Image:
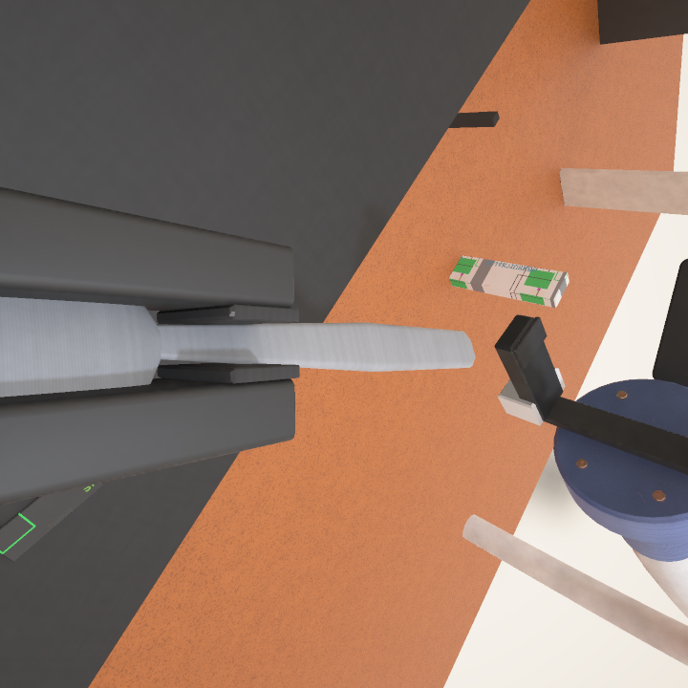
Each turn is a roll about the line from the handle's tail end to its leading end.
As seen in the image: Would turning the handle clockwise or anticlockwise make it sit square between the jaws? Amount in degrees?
clockwise, 16 degrees
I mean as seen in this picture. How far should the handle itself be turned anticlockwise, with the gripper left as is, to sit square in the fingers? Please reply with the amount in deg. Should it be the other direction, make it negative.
-16
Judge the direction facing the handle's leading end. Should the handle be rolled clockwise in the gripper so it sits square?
no
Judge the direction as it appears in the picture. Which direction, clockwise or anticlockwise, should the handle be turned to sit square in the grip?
clockwise
